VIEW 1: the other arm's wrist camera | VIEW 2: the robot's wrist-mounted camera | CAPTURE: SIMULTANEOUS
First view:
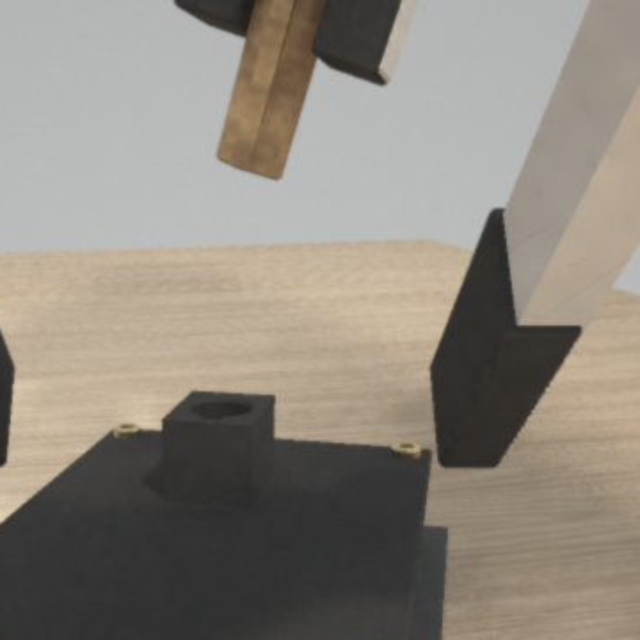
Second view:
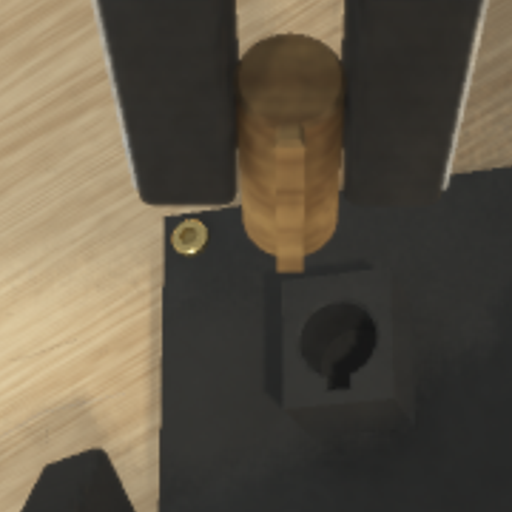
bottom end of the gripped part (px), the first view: (248, 169)
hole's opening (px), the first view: (220, 406)
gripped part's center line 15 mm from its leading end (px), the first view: (278, 61)
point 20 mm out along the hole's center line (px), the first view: (219, 290)
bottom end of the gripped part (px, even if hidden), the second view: (290, 216)
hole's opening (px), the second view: (336, 338)
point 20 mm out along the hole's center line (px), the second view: (296, 286)
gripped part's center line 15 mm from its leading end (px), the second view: (290, 149)
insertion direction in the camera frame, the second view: [0.29, 0.25, 0.92]
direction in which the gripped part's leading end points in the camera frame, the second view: [0.00, 0.30, 0.95]
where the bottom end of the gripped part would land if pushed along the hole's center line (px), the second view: (367, 328)
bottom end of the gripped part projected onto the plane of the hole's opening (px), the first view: (246, 407)
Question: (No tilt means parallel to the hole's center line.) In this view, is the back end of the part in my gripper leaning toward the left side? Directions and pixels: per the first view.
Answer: No
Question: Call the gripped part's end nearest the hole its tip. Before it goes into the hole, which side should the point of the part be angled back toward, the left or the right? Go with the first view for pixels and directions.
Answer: It should be angled back toward the right.
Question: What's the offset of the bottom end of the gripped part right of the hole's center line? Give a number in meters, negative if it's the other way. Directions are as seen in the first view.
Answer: +0.0048
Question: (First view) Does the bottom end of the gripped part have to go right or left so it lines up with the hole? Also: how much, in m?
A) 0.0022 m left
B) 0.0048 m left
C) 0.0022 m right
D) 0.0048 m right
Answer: B
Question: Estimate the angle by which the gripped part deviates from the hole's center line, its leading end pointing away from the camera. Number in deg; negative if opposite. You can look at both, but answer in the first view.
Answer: +2
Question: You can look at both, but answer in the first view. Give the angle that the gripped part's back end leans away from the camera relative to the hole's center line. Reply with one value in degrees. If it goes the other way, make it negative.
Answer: -2
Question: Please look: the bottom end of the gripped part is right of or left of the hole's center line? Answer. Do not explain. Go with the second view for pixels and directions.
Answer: right
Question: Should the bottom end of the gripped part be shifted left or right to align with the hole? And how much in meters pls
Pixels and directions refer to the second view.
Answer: 0.0047 m left
